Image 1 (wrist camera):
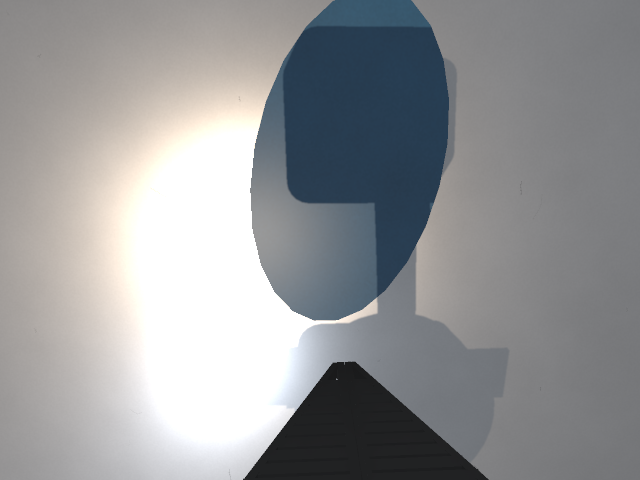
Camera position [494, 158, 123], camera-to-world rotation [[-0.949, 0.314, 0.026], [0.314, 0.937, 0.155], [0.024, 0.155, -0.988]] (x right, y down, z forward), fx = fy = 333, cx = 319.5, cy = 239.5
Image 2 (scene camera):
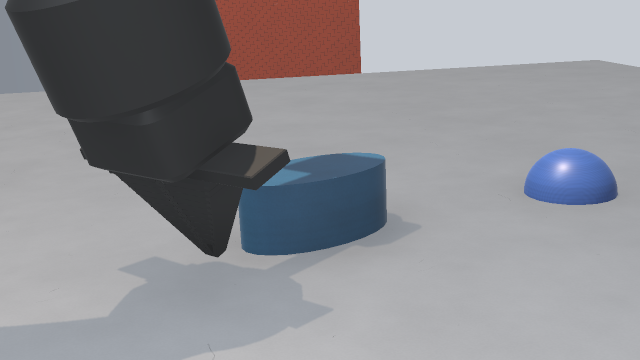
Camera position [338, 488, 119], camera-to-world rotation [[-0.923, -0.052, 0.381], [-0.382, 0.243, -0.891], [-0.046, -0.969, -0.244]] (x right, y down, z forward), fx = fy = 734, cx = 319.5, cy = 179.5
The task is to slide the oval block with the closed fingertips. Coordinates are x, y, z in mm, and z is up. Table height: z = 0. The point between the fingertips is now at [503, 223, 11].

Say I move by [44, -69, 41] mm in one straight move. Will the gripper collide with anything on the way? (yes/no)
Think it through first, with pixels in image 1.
Path of the gripper's tip: [343, 367] to [70, 249]
Height above the table: 11 mm to 51 mm
Nothing is in the way.
Answer: no
